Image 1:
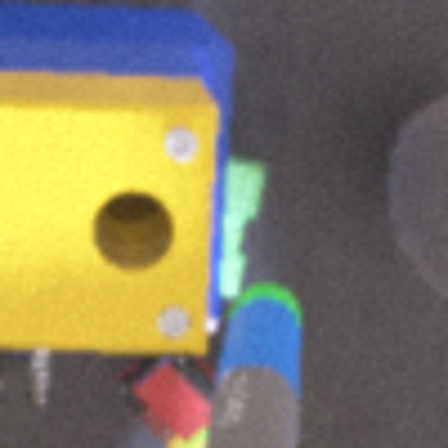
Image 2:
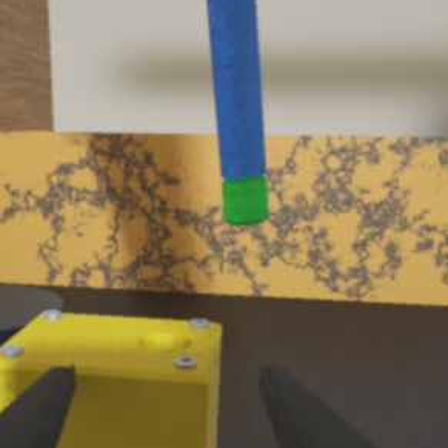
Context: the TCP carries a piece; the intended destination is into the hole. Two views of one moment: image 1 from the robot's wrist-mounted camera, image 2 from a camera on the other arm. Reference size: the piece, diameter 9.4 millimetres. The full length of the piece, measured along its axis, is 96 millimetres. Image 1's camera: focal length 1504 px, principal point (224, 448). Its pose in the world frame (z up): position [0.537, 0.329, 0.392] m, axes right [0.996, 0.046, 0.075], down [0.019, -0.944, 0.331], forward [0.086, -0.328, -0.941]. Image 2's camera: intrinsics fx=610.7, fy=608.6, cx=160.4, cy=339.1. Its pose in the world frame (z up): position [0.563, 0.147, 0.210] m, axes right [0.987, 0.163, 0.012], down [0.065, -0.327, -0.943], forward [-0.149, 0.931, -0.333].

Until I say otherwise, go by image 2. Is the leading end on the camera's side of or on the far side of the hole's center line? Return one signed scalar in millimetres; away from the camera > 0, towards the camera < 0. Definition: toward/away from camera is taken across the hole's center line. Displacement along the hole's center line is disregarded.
-7

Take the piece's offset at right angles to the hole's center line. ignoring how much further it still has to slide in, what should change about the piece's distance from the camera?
make it farther

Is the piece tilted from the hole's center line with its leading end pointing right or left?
Right

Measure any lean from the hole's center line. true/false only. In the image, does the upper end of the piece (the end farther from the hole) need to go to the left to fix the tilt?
false
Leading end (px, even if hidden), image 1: (265, 316)
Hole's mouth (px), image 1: (133, 230)
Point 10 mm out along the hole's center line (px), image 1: (134, 243)
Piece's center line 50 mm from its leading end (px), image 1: (253, 420)
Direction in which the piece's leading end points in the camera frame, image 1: [0.05, -0.31, 0.95]
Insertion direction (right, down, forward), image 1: [-0.08, -0.33, 0.94]
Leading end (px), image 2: (247, 223)
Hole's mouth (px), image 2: (164, 342)
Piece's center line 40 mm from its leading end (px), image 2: (232, 13)
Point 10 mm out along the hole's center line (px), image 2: (165, 302)
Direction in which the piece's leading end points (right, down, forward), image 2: [0.11, 0.95, 0.29]
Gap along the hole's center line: 30 mm
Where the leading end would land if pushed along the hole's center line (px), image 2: (239, 355)
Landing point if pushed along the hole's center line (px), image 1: (246, 268)

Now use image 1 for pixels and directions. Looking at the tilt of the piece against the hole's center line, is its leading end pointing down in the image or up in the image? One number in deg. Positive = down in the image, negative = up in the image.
1

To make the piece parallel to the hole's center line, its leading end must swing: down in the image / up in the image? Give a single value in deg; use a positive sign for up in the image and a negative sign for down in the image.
1
